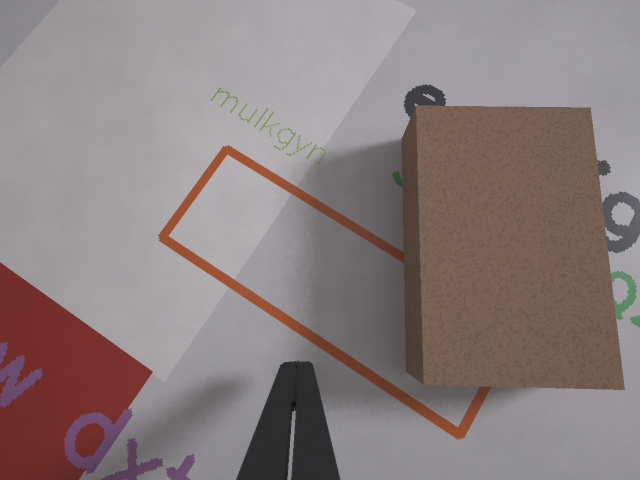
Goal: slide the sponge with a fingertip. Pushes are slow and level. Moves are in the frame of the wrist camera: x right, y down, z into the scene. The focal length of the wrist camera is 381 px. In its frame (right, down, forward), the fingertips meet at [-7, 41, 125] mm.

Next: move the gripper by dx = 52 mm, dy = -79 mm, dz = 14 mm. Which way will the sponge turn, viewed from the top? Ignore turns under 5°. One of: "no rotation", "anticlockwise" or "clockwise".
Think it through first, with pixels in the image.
The push goes from [297, 365] to [441, 137].
In the image, it goes mostly up.
The center of mass is at [495, 244].
The push's line passes left of the center of mass.
Pushing up, left of the center of mass, turns it clockwise.
Answer: clockwise

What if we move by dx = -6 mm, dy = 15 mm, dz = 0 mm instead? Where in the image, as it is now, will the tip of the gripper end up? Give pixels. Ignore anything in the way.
[280, 410]

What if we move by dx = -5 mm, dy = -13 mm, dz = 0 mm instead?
[281, 326]
